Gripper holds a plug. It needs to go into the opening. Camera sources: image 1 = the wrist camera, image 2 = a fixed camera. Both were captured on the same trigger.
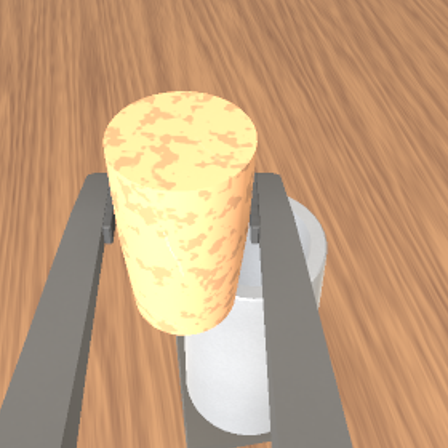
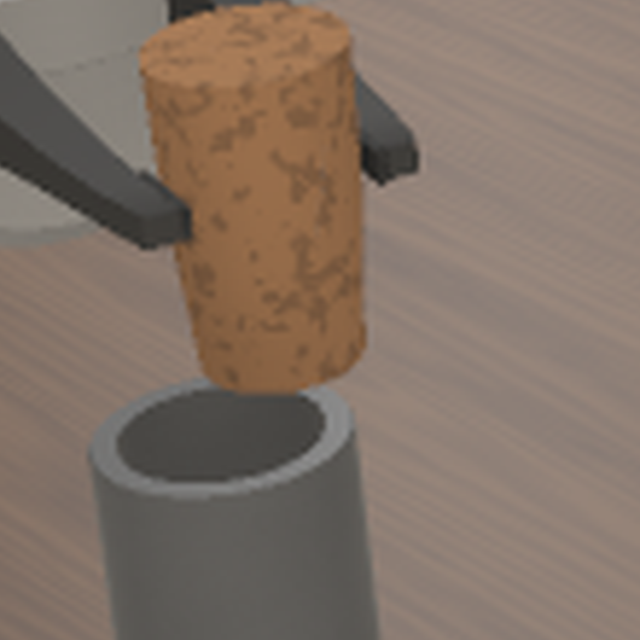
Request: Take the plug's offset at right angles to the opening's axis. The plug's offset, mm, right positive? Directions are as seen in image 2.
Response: 9.0 mm

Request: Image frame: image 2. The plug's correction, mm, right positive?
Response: -9.0 mm

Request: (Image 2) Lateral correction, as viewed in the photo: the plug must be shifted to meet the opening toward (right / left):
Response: Left

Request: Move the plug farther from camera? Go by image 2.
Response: No

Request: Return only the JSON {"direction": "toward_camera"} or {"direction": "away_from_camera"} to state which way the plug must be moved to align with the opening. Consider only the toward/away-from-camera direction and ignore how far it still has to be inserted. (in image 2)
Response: {"direction": "toward_camera"}

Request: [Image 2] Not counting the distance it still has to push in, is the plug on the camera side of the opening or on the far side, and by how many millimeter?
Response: On the far side, 19.1 mm.
